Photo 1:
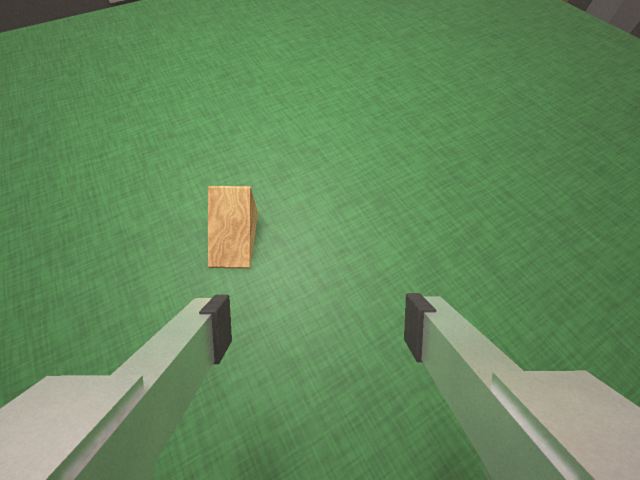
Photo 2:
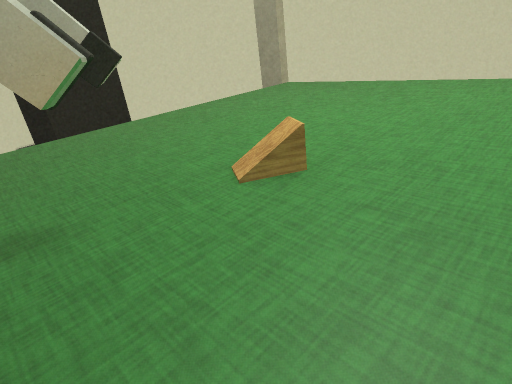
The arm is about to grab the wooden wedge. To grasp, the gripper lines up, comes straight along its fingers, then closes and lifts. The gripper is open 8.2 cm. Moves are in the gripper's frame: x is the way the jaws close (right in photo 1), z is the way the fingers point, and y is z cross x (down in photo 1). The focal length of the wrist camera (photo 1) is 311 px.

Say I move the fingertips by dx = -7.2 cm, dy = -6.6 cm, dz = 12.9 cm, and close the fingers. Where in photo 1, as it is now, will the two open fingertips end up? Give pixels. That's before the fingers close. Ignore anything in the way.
(183, 181) and (280, 180)

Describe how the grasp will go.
It's held firmly, and lifts cleanly.
